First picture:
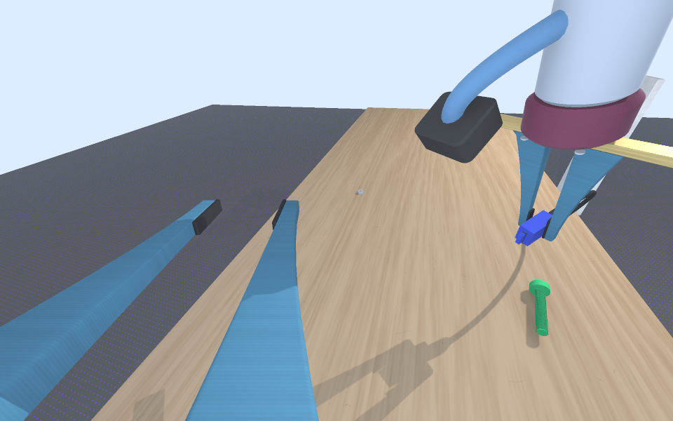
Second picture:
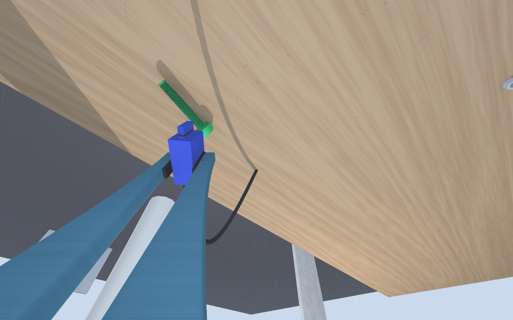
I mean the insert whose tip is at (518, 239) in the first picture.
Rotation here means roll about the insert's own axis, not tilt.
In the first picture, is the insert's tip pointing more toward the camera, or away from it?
Toward
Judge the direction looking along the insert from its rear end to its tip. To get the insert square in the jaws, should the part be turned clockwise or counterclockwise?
Clockwise
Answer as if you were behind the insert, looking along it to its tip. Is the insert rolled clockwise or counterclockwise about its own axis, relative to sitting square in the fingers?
Counterclockwise
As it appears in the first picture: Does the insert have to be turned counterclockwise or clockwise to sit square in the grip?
Counterclockwise
